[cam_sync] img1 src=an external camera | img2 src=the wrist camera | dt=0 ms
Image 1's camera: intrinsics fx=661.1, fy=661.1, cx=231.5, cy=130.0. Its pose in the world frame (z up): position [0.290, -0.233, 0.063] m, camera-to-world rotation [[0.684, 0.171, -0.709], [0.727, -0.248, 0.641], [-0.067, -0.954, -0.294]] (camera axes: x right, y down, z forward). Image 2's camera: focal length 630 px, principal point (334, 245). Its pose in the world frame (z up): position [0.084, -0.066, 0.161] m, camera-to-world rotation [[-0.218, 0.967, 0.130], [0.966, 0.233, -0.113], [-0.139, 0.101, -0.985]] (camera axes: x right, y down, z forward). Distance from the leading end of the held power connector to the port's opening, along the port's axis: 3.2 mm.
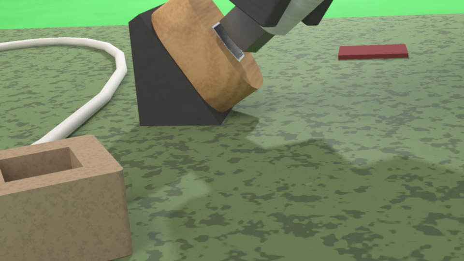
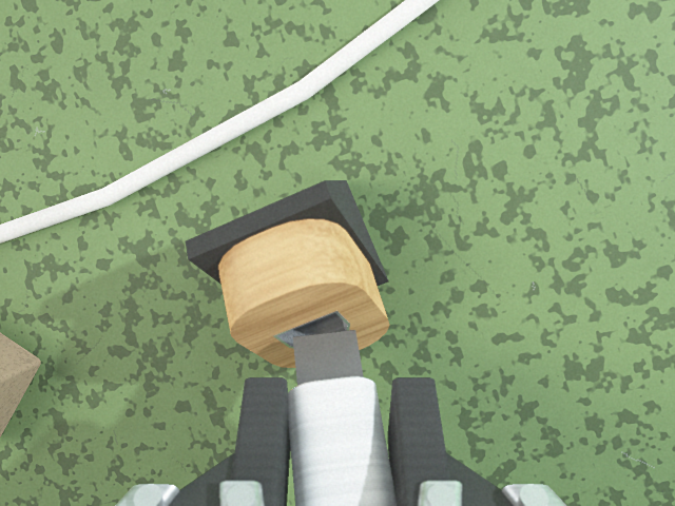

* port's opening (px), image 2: (316, 333)
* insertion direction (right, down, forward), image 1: [-0.79, 0.52, 0.33]
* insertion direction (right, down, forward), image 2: [-0.25, -0.83, 0.50]
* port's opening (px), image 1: (229, 41)
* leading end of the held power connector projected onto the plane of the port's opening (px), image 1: (231, 43)
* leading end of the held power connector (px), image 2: (324, 346)
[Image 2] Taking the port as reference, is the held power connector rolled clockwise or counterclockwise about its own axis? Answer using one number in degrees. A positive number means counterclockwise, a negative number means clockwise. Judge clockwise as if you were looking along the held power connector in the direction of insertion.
-20
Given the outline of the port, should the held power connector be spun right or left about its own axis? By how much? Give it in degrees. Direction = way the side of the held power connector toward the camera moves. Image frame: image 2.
20° left
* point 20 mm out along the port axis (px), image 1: (276, 7)
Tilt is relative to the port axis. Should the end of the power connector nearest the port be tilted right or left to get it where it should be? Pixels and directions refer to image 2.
left
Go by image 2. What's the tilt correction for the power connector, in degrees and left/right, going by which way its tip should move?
7° left
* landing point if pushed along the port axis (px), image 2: (321, 333)
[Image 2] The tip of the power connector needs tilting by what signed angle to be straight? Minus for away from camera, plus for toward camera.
+6°
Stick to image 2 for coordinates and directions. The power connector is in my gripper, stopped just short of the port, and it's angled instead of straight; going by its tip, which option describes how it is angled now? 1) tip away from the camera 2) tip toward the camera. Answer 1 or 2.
1
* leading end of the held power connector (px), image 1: (238, 37)
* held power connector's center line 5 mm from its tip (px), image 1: (248, 28)
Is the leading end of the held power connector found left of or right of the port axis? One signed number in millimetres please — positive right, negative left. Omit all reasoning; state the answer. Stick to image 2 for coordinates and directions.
+1
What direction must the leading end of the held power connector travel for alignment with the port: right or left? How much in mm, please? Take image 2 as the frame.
1 mm left
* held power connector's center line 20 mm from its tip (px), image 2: (336, 435)
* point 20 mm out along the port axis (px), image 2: (340, 420)
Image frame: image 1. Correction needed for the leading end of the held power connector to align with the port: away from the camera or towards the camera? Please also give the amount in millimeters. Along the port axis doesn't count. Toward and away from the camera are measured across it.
1 mm towards
